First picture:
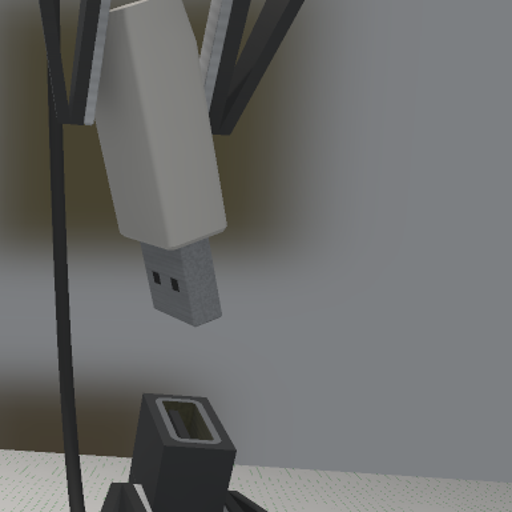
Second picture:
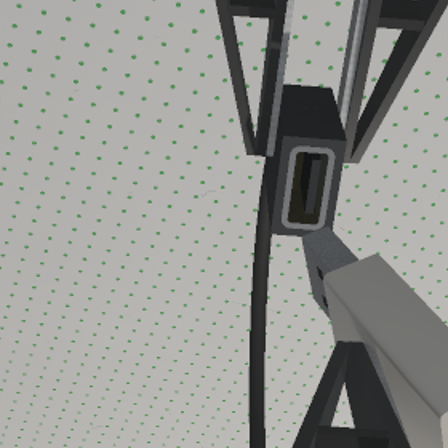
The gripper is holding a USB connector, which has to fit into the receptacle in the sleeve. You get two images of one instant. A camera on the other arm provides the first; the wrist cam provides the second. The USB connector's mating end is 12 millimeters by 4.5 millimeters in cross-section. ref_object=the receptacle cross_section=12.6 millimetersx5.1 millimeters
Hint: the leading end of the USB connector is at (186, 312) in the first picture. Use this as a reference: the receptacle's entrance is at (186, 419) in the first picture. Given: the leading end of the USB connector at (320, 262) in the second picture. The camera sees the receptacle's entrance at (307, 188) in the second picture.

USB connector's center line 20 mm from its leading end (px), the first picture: (160, 176)
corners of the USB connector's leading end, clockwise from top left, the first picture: (153, 309), (179, 299), (223, 316), (194, 328)
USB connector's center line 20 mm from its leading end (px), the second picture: (384, 338)
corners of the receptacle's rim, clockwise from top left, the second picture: (296, 151), (329, 153), (318, 224), (286, 222)
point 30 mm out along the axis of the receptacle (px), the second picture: (325, 287)
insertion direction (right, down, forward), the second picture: [0.02, -0.48, 0.88]
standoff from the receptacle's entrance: 15 mm
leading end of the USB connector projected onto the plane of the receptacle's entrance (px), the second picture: (312, 217)
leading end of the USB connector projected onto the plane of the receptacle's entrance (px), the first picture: (170, 404)

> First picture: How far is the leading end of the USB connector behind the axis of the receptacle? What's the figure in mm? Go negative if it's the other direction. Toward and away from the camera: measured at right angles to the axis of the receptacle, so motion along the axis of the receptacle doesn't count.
5

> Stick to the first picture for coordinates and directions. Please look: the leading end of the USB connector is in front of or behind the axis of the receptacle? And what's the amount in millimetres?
5 mm behind

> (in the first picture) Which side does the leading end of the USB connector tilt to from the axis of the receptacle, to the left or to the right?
right

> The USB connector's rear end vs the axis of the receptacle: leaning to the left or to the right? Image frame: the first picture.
left

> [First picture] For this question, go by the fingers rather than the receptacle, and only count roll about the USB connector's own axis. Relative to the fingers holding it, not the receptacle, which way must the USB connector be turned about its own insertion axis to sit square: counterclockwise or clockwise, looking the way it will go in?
Clockwise

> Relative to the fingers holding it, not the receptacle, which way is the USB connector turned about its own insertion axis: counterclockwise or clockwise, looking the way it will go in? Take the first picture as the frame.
Counterclockwise

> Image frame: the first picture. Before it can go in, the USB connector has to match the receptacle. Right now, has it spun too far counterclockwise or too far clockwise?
counterclockwise

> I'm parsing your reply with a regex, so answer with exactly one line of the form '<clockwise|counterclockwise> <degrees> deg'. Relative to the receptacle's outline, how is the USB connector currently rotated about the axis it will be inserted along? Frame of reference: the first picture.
counterclockwise 18 deg
